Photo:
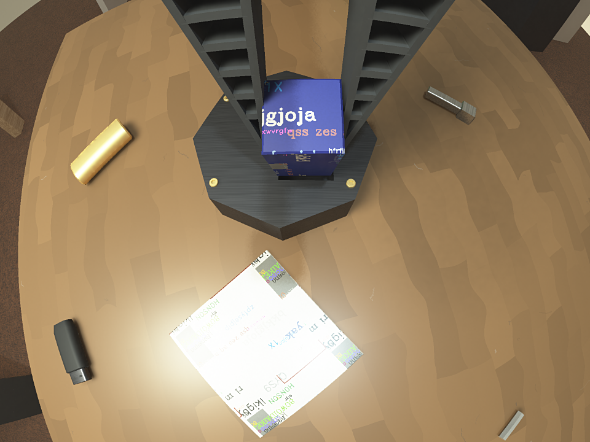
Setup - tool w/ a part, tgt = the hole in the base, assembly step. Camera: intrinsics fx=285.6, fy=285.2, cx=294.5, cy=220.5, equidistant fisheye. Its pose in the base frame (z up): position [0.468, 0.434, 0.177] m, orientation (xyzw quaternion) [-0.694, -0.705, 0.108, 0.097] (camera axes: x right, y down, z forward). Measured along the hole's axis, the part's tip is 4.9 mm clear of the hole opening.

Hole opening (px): (306, 156)
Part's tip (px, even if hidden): (303, 150)
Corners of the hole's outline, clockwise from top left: (280, 133), (331, 134), (333, 180), (278, 179)
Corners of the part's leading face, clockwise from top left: (279, 127), (327, 126), (329, 174), (279, 174)
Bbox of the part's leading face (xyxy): [279, 126, 329, 174]
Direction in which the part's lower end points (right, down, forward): [0.04, -0.03, 1.00]
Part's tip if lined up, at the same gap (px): (306, 151)
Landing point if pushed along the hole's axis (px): (303, 154)
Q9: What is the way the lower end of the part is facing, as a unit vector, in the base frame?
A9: [-0.31, 0.02, -0.95]
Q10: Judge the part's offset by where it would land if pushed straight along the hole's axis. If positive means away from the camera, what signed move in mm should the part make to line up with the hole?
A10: -1.0 mm
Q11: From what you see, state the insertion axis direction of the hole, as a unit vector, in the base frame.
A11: [0.00, 0.00, -1.00]
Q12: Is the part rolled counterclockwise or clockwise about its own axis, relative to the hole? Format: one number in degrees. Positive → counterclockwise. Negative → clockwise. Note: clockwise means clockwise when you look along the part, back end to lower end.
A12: 1
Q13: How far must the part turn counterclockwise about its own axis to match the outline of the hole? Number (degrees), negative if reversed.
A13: -1
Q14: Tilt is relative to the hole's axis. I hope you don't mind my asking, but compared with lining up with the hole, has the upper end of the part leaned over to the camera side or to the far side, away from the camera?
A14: Camera side
